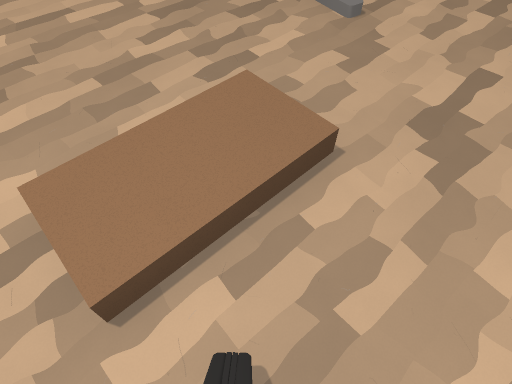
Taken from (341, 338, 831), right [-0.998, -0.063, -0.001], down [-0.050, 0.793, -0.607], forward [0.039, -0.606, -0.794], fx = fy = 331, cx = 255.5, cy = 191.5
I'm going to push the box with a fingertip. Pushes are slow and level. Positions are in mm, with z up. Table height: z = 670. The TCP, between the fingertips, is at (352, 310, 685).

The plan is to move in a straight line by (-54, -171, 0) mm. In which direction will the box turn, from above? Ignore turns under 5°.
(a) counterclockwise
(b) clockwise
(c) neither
a

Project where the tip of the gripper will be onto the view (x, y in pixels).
(333, 98)

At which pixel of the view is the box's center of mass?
(192, 167)

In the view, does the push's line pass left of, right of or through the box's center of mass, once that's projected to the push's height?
Right of it
